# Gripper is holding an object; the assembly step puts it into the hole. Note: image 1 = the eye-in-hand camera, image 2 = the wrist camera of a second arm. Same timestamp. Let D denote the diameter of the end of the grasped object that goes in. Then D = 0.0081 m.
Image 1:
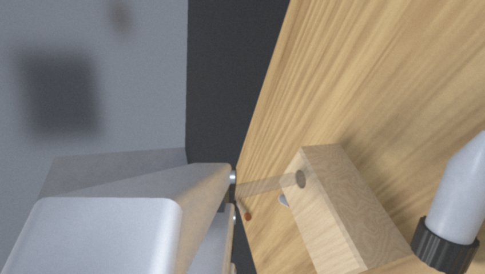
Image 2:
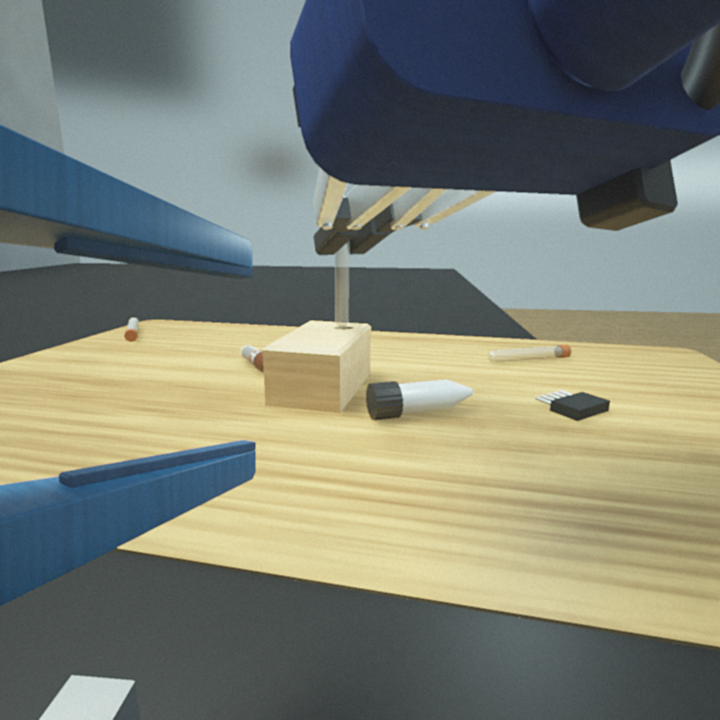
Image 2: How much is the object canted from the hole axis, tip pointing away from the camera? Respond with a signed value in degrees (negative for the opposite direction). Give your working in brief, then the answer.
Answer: If it were straight, the object would be seen about 78° from end-on
It's seen about 72° from end-on
Its rear end leans 78 - 72 = 6° closer to the camera, so its tip points farther from the camera
Final answer: 6
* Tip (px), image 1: (297, 177)
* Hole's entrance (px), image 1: (300, 179)
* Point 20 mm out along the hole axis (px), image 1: (271, 183)
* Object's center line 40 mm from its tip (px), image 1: (241, 190)
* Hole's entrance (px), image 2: (343, 327)
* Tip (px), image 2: (341, 326)
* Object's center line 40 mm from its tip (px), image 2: (342, 260)
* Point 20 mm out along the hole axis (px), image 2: (343, 294)
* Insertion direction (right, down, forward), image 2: [-0.01, 0.96, 0.27]
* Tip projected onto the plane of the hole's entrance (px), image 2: (341, 326)
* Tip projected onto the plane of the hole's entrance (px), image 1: (297, 177)
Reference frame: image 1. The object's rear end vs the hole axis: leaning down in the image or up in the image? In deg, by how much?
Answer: Down, 4°
